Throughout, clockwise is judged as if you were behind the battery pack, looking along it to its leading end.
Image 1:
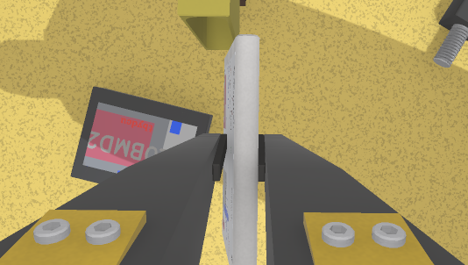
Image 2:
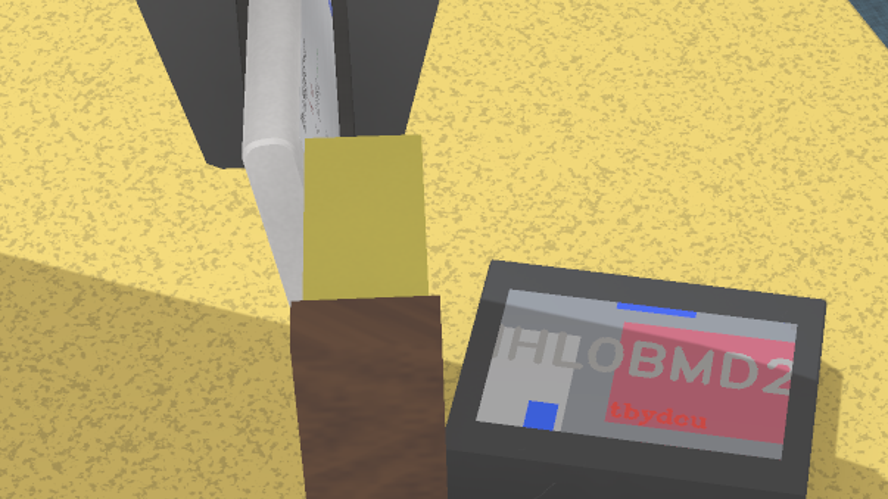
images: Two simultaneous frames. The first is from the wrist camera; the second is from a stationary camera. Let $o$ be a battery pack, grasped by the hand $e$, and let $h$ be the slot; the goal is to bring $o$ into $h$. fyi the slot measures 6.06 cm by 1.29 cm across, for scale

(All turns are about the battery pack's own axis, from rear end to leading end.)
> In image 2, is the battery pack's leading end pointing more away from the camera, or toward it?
Toward
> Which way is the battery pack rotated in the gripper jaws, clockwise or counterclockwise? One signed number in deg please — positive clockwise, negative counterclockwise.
8.6
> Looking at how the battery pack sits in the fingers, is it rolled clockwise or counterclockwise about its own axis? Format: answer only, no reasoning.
Clockwise
